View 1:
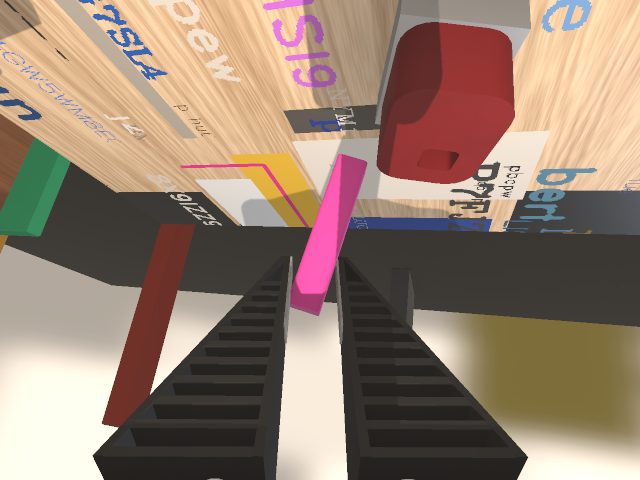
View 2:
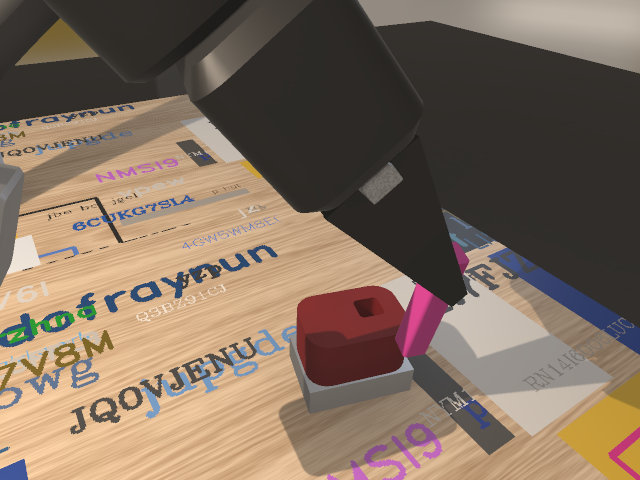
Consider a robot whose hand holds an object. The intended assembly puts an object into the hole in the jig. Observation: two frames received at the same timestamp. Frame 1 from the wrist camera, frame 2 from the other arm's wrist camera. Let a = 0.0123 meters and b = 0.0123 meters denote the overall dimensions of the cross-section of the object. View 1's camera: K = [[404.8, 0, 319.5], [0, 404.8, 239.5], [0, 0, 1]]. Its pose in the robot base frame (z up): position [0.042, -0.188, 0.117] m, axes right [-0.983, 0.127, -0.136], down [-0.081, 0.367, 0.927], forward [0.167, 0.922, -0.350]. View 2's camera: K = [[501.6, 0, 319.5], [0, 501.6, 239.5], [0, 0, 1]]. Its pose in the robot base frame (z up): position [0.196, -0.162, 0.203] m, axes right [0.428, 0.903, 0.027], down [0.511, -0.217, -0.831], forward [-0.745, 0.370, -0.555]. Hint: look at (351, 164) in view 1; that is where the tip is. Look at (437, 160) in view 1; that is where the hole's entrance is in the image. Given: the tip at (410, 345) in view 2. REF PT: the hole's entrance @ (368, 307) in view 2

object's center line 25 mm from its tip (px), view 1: (333, 218)
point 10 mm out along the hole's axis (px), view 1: (436, 182)
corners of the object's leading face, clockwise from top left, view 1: (338, 152), (368, 161), (364, 175), (337, 167)
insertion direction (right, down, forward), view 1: [0.14, -0.93, 0.35]
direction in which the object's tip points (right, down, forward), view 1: [0.31, -0.91, 0.28]
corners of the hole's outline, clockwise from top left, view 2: (351, 301), (375, 296), (385, 313), (361, 318)
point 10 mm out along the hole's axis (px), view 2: (370, 292)
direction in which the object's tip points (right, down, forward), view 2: [-0.14, 0.73, 0.67]
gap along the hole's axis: 0.2 cm
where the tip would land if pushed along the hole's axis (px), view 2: (409, 347)
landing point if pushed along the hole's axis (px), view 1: (352, 161)

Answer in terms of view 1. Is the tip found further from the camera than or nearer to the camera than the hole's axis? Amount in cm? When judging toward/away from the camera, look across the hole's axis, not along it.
further, 0.4 cm

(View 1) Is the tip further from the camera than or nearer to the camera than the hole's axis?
further

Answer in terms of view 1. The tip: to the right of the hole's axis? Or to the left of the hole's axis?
left

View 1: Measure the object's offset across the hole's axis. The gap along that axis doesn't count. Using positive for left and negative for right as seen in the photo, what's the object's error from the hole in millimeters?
+34 mm

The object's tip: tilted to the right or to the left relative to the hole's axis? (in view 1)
right

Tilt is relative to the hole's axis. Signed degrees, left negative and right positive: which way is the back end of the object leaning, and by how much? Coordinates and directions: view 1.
-11°

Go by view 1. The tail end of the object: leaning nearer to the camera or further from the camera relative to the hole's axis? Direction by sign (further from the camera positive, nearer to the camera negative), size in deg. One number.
2

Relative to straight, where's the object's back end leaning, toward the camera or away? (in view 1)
It's leaning away from the camera.

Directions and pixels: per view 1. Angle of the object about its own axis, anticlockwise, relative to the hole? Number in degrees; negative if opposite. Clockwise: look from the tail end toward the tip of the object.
0
